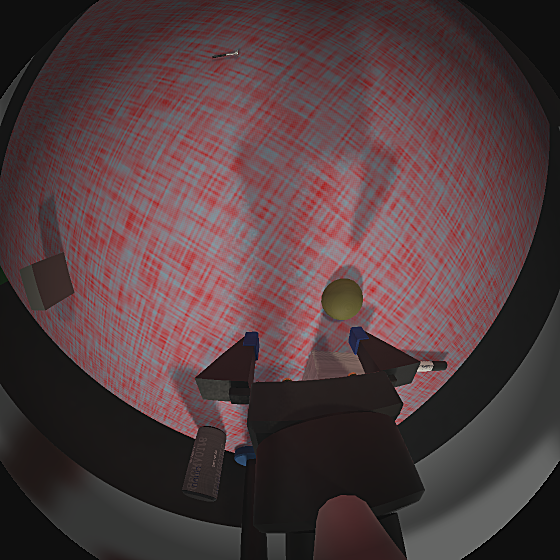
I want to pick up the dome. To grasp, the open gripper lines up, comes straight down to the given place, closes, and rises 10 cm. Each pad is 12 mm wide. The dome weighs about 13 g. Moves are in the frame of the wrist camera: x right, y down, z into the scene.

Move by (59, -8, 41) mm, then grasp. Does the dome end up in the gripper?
No

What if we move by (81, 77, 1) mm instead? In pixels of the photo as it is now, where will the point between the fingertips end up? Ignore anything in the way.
(384, 406)

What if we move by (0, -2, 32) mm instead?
(301, 326)
